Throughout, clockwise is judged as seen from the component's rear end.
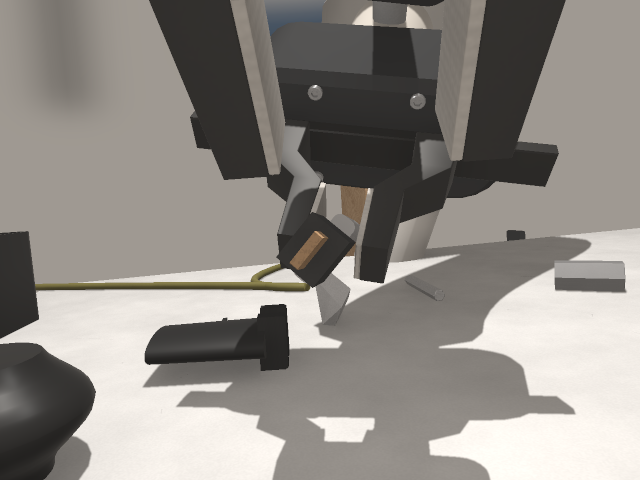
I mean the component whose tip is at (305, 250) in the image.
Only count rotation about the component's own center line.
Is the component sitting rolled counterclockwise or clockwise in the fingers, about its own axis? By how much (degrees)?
counterclockwise, 31 degrees
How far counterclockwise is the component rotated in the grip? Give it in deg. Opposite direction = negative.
31
